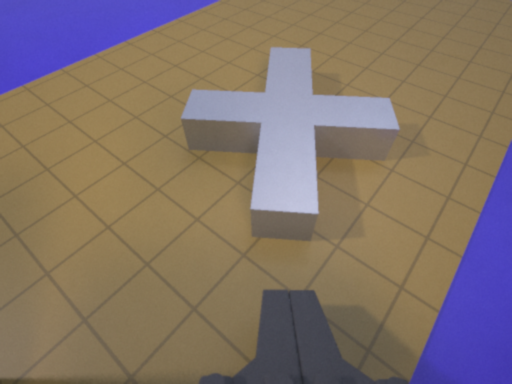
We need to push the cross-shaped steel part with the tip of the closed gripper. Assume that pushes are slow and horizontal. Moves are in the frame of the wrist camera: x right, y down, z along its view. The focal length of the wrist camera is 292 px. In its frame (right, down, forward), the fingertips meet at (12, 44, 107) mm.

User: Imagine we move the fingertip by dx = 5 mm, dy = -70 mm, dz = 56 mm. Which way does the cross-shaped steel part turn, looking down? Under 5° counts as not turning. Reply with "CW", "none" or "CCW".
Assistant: none

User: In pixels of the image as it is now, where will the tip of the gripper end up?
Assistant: (287, 143)
